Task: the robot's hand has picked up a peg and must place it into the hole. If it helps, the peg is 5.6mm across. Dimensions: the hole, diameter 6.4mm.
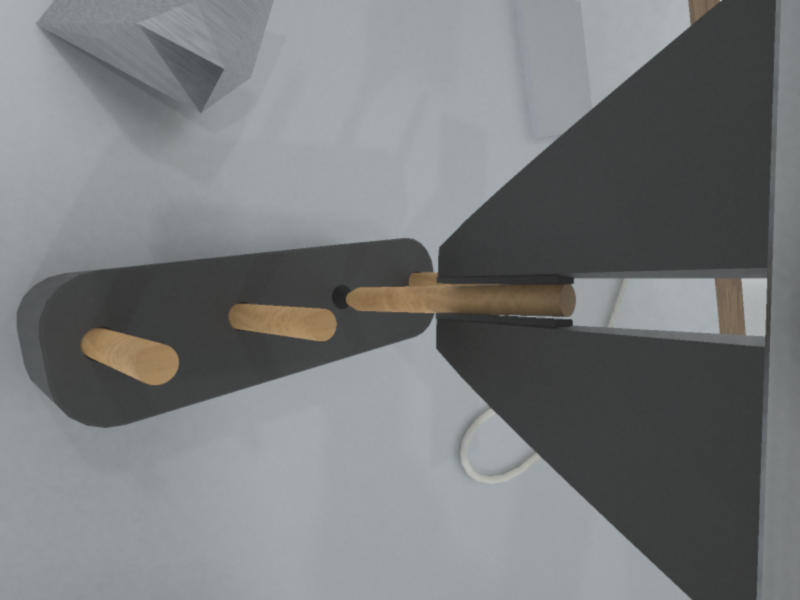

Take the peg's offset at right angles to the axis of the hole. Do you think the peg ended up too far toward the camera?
Yes
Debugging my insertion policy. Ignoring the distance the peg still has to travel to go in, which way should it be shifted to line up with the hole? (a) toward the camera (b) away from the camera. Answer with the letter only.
b
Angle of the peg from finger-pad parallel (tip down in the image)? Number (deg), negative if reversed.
1
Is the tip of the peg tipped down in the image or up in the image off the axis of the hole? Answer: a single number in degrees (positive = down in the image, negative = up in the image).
1
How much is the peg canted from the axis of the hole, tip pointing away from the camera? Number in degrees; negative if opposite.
-1
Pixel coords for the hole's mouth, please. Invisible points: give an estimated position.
(342, 296)
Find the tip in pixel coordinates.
(351, 299)
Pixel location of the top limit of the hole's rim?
(342, 284)
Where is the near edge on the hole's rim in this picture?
(332, 296)
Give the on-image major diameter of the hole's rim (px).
25 px
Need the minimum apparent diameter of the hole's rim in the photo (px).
20 px
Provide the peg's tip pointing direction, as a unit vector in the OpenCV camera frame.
[-0.70, 0.00, 0.72]
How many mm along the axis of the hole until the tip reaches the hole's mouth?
5 mm
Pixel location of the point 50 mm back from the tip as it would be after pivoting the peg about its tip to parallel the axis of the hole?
(527, 305)
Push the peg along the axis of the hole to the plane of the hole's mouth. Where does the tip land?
(340, 298)
